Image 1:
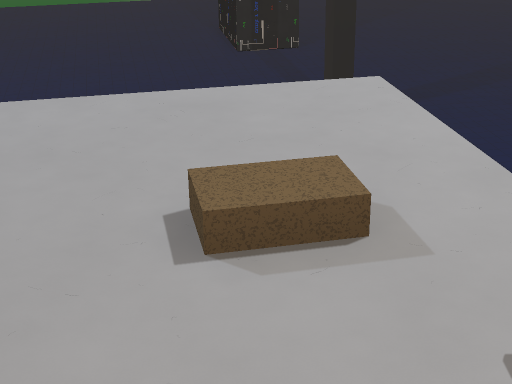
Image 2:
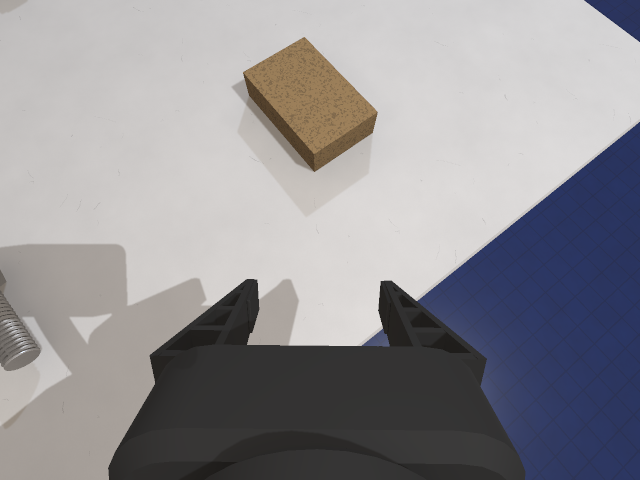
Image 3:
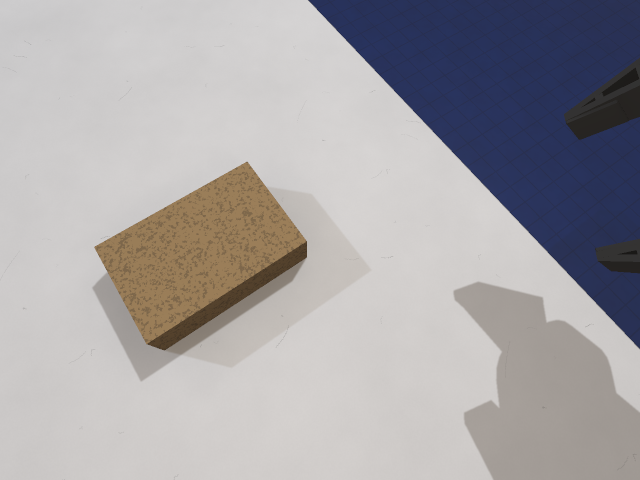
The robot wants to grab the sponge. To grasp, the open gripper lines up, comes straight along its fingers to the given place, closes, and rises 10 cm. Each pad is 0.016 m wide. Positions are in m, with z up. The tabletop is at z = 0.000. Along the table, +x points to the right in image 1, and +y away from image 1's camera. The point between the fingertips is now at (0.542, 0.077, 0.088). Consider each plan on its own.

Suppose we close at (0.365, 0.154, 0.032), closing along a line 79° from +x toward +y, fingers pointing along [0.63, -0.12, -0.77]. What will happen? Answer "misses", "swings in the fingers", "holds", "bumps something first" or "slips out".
misses

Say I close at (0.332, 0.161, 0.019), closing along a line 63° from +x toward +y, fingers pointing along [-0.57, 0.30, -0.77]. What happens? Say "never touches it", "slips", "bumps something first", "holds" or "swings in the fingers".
slips
